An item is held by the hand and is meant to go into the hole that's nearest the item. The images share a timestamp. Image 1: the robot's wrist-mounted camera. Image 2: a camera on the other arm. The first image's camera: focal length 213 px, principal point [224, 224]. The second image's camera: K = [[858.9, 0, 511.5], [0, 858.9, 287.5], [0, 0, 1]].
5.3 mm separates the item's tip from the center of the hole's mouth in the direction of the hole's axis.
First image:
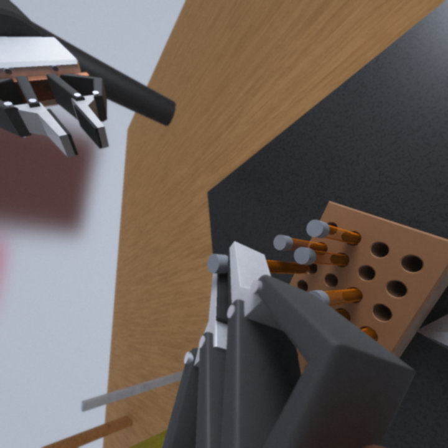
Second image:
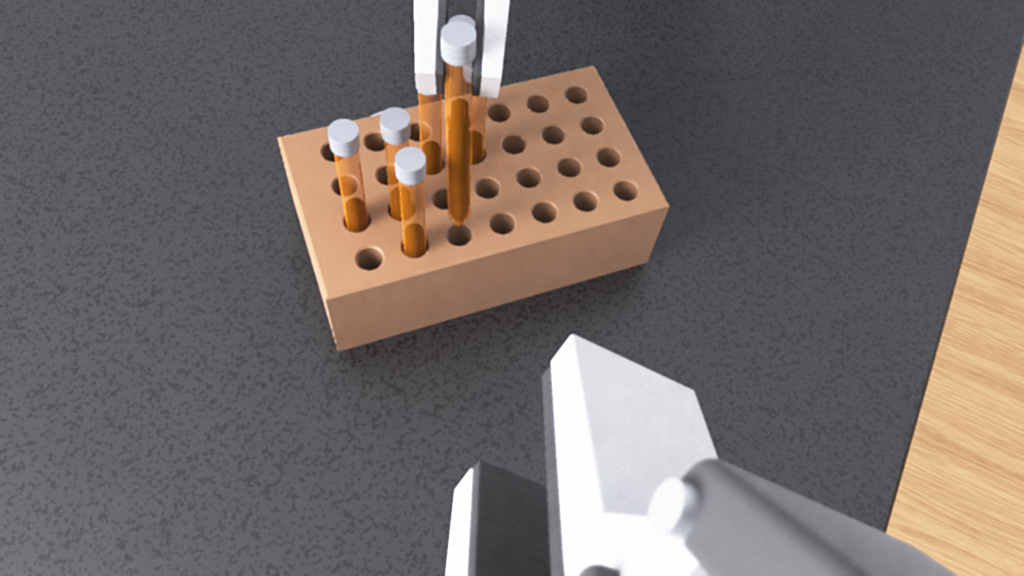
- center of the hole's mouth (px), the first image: [311, 267]
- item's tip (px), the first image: [308, 268]
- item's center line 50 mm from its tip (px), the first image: [266, 266]
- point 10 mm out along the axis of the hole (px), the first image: [304, 267]
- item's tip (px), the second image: [459, 223]
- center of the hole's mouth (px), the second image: [459, 234]
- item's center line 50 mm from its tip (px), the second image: [458, 134]
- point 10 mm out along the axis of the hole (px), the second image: [459, 219]
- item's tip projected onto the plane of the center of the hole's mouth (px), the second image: [459, 231]
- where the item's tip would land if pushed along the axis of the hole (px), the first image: [312, 268]
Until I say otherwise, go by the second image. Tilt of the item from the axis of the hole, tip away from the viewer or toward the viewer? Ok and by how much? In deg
0°
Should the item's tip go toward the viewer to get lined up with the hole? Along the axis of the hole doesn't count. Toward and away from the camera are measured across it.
yes
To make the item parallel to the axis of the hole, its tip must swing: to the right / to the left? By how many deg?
left, 1°
